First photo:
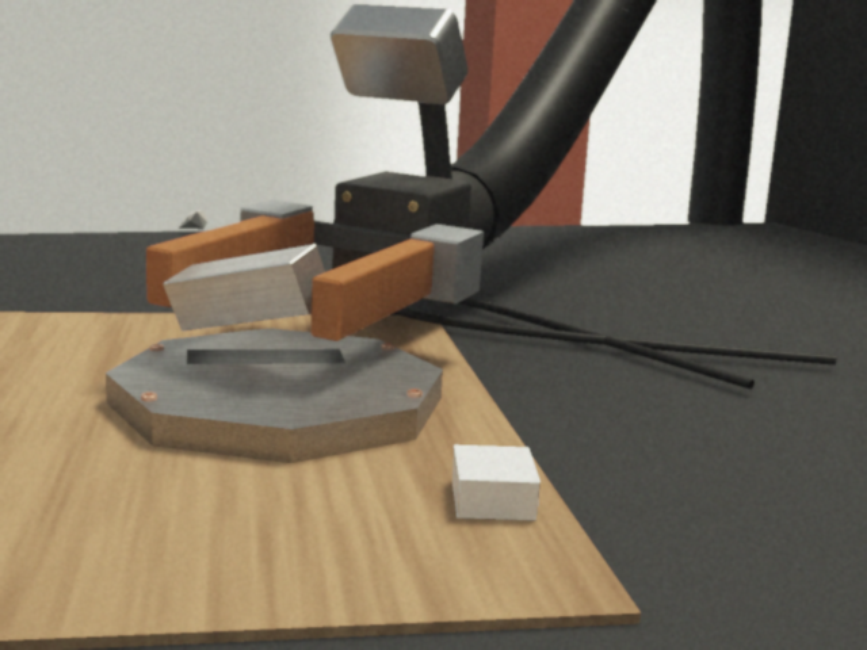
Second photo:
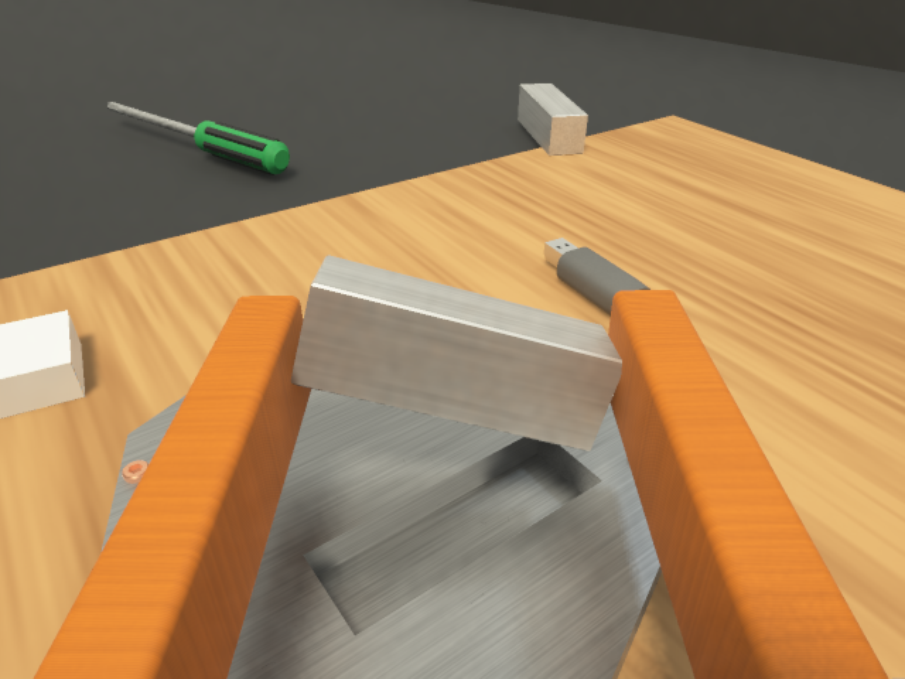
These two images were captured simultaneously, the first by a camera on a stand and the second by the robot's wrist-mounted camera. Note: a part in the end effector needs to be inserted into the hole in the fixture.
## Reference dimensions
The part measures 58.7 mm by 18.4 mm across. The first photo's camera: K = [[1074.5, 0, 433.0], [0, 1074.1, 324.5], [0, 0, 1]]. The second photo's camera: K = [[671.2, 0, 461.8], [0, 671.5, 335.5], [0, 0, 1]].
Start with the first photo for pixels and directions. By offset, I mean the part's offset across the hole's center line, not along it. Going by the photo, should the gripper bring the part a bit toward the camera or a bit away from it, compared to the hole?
A bit away from the camera, 13 mm.
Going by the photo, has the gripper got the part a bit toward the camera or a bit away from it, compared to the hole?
A bit toward the camera, 13 mm.
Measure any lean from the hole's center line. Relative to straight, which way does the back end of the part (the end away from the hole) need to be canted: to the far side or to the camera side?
Far side
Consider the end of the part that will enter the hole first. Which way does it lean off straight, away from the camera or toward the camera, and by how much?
Away from the camera, 2°
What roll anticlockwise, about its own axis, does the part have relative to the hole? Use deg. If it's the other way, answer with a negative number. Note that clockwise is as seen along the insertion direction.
-36
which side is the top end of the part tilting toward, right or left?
left
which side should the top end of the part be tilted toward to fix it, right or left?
right
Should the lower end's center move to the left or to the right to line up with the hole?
right
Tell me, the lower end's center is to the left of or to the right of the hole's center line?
left
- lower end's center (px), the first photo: x=256, y=313
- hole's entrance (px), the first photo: x=265, y=356
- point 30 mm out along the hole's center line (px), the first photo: x=266, y=281
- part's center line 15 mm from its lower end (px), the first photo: x=242, y=276
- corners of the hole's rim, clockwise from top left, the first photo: x=187, y=349, x=339, y=348, x=345, y=363, x=186, y=364
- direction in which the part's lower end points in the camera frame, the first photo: [0.28, 0.90, 0.32]
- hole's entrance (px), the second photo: x=461, y=515
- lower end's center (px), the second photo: x=443, y=397
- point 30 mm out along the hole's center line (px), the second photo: x=463, y=403
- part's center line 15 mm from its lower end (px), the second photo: x=464, y=330
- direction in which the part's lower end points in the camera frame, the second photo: [-0.27, 0.89, 0.36]
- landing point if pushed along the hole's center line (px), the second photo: x=444, y=468
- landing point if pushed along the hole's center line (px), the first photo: x=255, y=366
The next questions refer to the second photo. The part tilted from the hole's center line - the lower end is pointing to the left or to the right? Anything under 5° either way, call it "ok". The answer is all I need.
left
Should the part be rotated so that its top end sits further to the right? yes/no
no
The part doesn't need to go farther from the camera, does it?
No, it doesn't.
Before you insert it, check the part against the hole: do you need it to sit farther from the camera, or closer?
Closer
